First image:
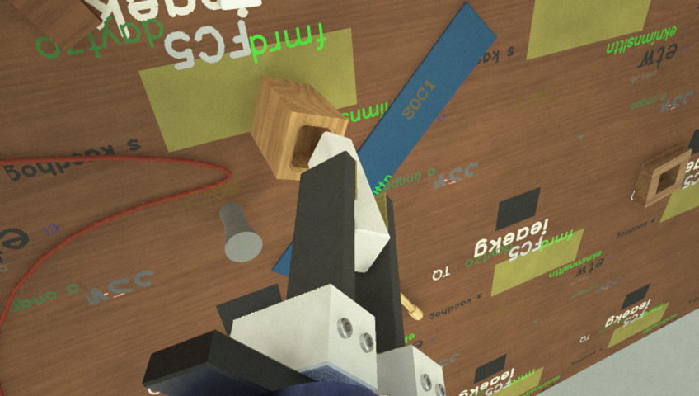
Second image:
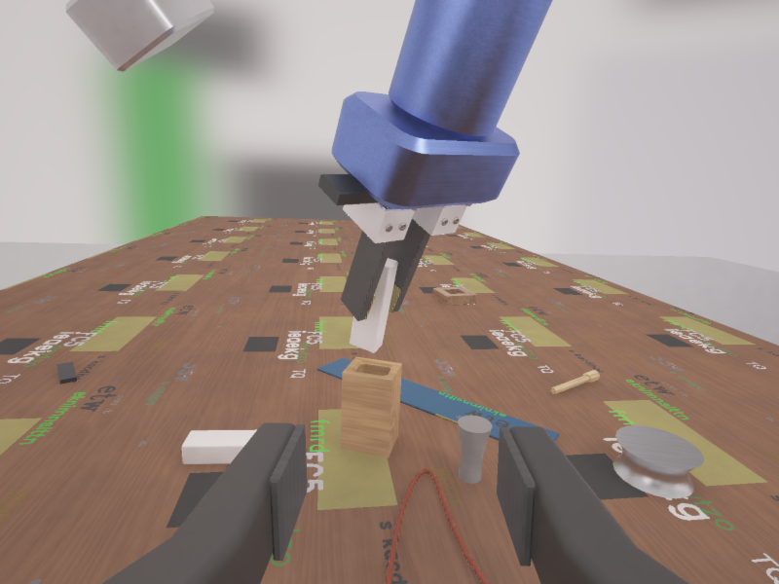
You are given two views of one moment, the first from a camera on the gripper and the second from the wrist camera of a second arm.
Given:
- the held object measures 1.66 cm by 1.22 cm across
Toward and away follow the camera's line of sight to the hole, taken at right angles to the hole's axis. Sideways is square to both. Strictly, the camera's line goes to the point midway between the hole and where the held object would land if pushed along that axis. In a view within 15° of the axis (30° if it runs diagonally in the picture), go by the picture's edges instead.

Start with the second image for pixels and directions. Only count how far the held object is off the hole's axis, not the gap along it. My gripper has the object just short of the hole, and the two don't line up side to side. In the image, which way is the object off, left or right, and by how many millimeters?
Left, 4.8 mm
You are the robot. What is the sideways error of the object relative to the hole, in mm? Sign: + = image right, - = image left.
-4.8 mm
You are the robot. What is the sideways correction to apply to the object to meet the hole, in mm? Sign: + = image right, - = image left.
+4.8 mm
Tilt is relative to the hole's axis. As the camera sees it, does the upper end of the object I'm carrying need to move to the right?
No
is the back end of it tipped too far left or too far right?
right
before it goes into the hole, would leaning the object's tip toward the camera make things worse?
no
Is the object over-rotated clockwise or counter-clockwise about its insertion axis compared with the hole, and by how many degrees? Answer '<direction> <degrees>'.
clockwise 7
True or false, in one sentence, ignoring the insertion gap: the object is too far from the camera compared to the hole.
True, it is too far from the camera.
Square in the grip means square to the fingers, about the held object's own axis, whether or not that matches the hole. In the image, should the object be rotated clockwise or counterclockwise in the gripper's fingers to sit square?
clockwise
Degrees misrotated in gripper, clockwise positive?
-29°
